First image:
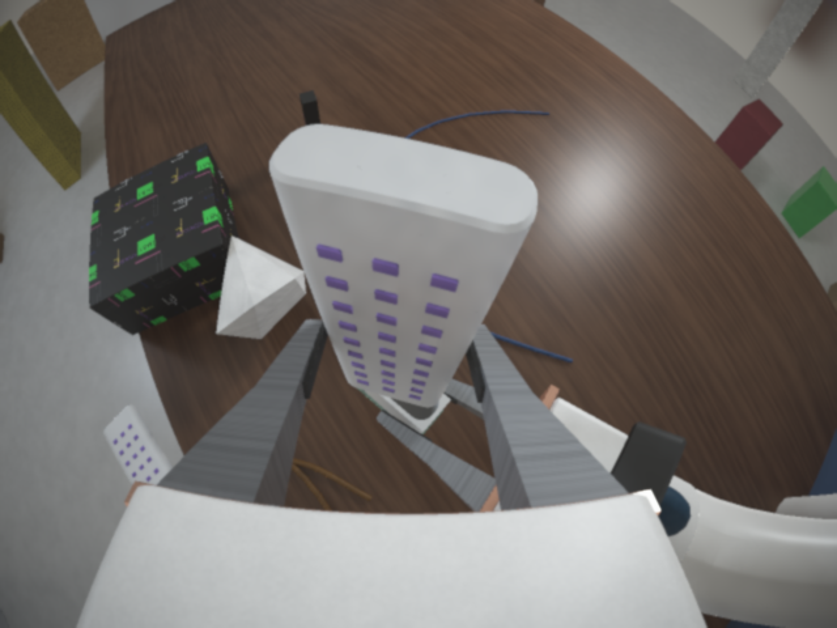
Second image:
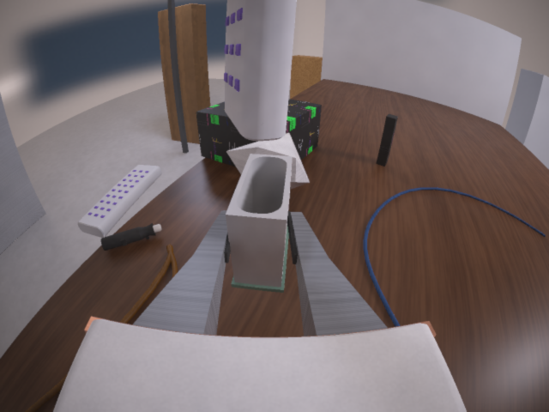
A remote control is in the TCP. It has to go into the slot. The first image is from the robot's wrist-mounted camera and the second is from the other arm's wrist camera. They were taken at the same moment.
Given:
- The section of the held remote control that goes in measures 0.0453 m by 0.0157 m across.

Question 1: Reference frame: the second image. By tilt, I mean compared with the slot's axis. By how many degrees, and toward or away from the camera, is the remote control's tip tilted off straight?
2 degrees, toward the camera.

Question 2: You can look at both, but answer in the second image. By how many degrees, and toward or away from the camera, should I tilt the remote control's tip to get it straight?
2 degrees, away from the camera.

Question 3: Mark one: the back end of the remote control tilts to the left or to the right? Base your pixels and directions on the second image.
right

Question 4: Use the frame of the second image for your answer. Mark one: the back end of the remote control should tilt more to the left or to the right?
left

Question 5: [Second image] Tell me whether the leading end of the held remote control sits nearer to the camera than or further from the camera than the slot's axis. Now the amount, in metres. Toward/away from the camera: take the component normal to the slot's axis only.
Further, 0.0004 m

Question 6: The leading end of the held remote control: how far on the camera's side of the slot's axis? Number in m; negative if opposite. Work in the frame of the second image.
-0.0004

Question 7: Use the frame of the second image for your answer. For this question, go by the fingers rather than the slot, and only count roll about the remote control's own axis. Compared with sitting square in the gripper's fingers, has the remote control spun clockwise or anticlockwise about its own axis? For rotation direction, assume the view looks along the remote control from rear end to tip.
Clockwise

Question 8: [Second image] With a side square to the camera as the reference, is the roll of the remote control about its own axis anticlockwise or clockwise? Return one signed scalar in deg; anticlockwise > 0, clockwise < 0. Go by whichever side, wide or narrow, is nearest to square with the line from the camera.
+15

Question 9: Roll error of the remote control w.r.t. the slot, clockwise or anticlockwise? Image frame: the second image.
Anticlockwise
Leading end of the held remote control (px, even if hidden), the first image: (394, 381)
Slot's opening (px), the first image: (399, 384)
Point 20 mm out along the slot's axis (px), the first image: (401, 375)
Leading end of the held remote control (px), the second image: (250, 121)
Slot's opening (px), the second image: (264, 180)
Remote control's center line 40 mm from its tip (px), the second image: (255, 21)
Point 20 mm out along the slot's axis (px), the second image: (265, 138)
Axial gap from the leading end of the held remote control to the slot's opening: 0.0273 m
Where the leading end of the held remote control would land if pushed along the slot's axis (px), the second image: (251, 179)
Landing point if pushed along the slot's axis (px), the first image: (393, 392)

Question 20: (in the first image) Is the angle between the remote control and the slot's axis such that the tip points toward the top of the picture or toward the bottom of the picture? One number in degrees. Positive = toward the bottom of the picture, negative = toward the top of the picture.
+3
